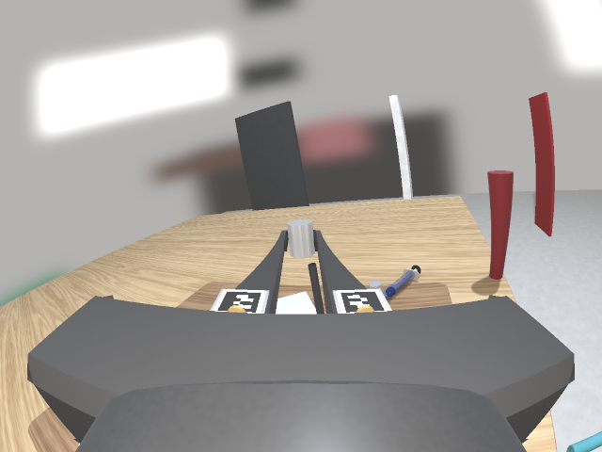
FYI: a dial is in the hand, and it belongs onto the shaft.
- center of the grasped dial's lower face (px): (302, 253)
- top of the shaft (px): (311, 264)
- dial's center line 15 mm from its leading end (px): (300, 232)
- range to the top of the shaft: 17.3 cm
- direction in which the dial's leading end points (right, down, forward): [0.09, 0.96, 0.25]
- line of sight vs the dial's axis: 69°
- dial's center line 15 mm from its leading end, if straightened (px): (298, 232)
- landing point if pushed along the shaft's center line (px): (304, 262)
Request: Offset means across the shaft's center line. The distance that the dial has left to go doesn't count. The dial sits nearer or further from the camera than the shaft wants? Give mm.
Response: Further, 6.1 mm.
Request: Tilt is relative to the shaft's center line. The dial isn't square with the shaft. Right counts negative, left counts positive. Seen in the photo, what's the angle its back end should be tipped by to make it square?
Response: 5°
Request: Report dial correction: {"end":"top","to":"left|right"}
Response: {"end":"top","to":"left"}
